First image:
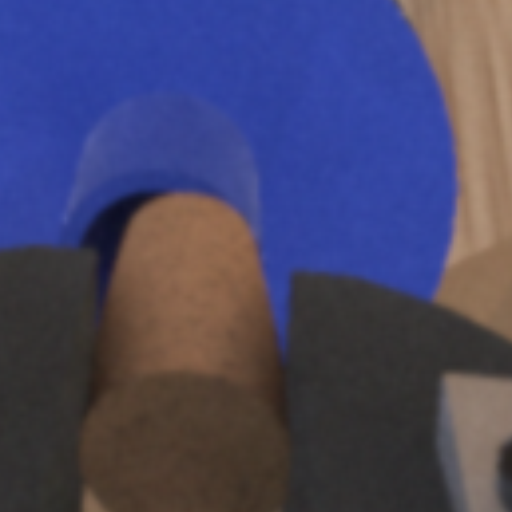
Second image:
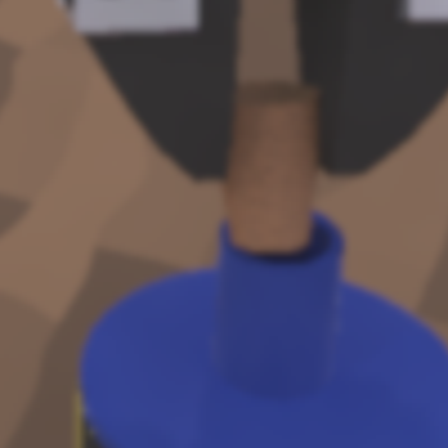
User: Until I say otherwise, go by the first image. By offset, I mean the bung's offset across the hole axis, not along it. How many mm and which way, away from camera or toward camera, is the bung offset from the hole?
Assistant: 3.4 mm toward the camera.
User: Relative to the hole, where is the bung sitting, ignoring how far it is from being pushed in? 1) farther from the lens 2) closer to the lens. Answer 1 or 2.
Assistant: 2
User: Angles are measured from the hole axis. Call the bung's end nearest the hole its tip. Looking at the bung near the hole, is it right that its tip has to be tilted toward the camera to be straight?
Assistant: No
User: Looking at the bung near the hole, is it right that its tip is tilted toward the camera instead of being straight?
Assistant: Yes
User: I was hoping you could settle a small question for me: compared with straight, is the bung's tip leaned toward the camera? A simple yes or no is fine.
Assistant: Yes
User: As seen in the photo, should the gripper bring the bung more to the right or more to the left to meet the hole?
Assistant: It should bring it more to the left.
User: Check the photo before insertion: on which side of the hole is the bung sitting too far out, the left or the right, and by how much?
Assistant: The right, 2.7 mm
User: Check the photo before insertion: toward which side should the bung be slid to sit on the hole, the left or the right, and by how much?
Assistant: The left, 2.7 mm
